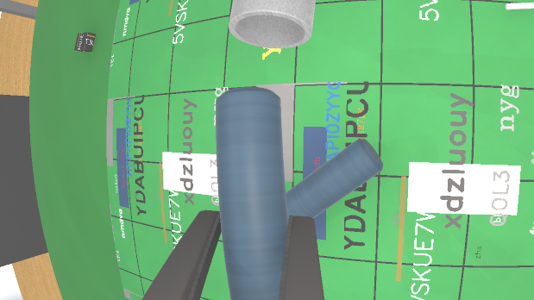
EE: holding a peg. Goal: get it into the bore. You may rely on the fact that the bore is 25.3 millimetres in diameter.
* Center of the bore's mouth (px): [269, 32]
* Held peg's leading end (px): [248, 95]
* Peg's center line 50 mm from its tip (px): [256, 246]
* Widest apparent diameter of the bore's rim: 70 px
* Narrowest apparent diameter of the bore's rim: 31 px
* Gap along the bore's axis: 23.8 mm
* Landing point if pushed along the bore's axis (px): [257, 31]
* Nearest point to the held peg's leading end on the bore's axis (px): [261, 95]
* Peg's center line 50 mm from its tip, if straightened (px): [239, 245]
